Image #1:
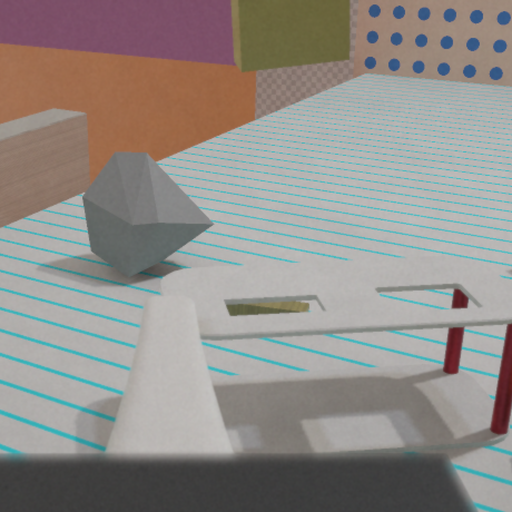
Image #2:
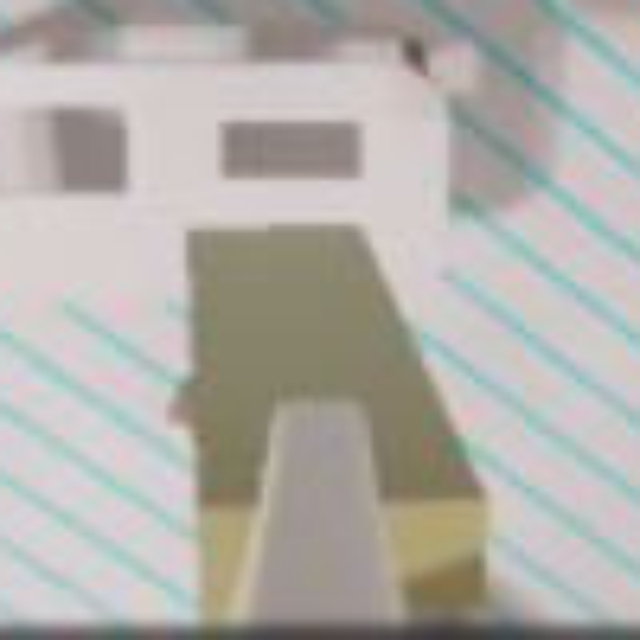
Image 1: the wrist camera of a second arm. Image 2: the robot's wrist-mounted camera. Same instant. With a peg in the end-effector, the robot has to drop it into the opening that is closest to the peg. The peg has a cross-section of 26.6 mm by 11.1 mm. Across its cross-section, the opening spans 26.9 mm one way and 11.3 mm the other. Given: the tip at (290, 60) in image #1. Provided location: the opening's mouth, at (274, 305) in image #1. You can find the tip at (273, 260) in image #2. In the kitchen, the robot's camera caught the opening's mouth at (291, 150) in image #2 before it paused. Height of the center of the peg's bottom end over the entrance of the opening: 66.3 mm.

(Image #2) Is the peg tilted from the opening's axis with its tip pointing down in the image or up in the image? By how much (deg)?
4° down
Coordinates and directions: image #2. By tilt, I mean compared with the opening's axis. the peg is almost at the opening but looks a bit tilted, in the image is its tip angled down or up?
its tip is angled down.
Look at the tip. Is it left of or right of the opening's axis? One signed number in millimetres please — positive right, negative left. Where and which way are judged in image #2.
-1.6
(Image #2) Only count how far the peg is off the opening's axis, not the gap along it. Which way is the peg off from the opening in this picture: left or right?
left
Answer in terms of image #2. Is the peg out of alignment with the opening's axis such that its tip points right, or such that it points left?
Left
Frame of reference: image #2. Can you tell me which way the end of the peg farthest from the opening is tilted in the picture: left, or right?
Right
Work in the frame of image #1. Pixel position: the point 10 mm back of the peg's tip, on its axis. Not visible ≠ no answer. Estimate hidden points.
(289, 19)
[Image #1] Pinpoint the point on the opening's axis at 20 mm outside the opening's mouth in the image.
(277, 237)
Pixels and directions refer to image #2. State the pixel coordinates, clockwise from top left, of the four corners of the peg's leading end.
(185, 227), (360, 223), (359, 293), (187, 297)
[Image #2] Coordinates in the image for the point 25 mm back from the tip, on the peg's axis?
(284, 306)
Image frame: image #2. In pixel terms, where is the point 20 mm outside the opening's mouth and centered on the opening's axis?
(289, 178)
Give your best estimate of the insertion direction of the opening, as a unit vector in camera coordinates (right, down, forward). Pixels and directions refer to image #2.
[0.00, -0.39, 0.92]
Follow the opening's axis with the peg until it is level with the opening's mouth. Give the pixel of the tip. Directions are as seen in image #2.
(282, 150)
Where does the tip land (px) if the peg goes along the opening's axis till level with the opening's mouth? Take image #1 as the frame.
(279, 304)
